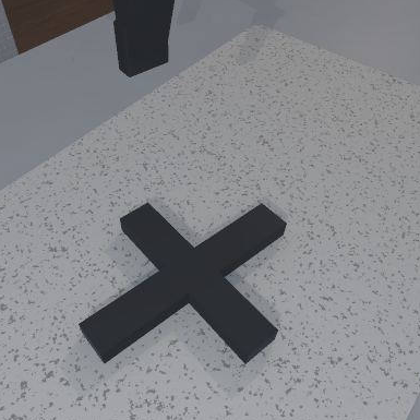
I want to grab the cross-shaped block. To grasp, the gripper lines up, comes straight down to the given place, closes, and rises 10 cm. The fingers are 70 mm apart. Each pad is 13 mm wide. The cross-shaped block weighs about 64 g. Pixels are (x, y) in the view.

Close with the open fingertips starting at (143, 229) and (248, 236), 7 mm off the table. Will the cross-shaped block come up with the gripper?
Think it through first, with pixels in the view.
Way in: a finger hits the cross-shaped block at (251, 240).
Answer: No
